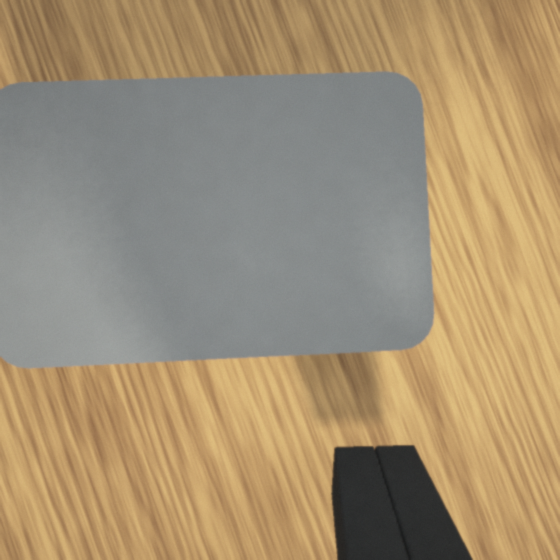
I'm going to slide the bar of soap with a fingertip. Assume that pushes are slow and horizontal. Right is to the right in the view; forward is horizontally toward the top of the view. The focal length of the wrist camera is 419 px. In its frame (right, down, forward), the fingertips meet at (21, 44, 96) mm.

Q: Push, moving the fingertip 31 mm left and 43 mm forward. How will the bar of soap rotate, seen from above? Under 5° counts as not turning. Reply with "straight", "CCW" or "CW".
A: straight

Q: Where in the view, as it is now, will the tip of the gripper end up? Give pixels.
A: (234, 282)
